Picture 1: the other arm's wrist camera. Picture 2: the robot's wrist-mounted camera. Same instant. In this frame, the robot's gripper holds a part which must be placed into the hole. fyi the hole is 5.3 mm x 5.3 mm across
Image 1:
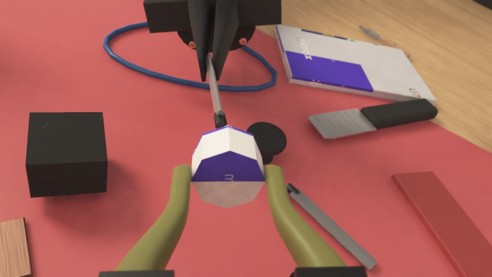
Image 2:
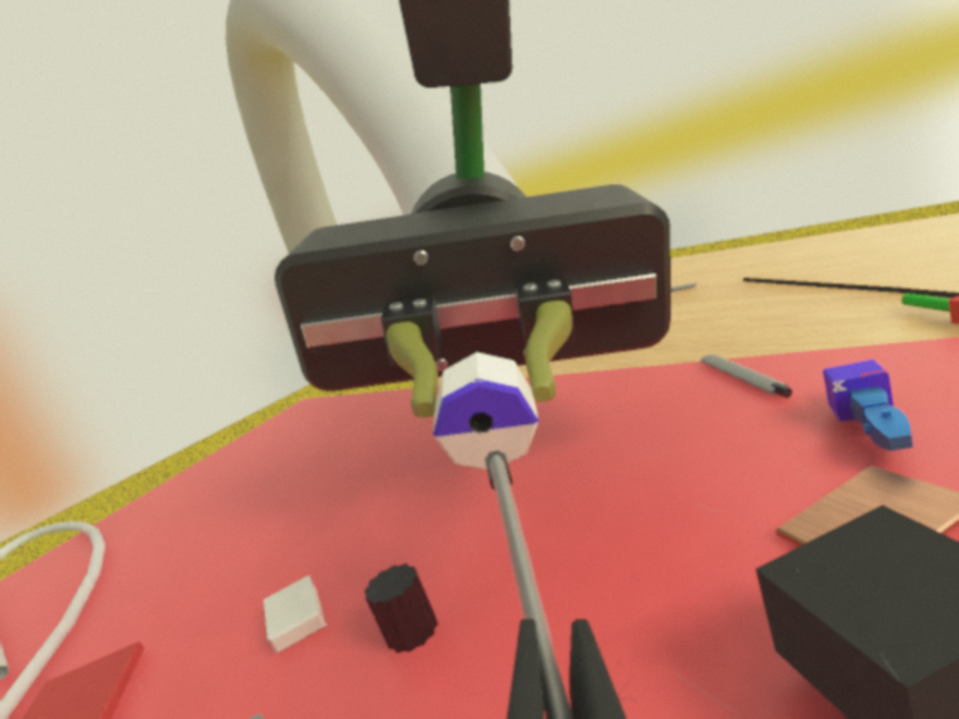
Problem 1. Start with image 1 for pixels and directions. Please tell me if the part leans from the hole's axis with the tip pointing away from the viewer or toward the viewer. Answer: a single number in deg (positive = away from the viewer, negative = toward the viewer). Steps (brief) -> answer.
Tip at [221, 126]
50 mm back along its center line: [210, 71]
If it were straight, that would be at [219, 73]
The difference has a component of 2.3 px toward the viewer
At about 1.85 px/mm, that's 2.3 / 1.85 = 1.2 mm
Its rear end leans asin(1.2 / 50) = 1° that way, so its tip points away from the viewer
Final answer: +1
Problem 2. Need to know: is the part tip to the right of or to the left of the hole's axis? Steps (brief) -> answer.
Tip at [221, 126], hole at [229, 148]
Gap along the axis ≈ 15.4 mm
Pushed straight in, it lands at [222, 148]
Its miss has a component of 7.3 px to the left
Scale that way ≈ 2.71 px/mm
Offset = 7.3 / 2.71 = 2.7 mm
Final answer: left
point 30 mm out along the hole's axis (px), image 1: [227, 108]
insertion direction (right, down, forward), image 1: [0.07, 0.56, -0.82]
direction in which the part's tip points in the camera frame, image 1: [0.16, 0.58, -0.80]
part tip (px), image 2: [495, 459]
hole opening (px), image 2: [481, 422]
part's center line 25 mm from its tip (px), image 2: [515, 539]
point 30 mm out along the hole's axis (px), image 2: [485, 505]
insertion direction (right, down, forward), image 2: [-0.02, -0.42, 0.91]
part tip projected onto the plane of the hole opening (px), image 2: [492, 421]
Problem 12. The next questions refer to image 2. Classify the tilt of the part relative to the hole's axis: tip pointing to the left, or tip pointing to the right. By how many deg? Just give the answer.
5 degrees left
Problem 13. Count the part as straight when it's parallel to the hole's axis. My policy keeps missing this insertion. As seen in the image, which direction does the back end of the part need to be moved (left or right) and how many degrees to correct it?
Left, 5 degrees
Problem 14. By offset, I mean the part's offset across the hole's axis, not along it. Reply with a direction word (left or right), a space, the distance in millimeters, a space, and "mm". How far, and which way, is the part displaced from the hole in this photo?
right 2.7 mm
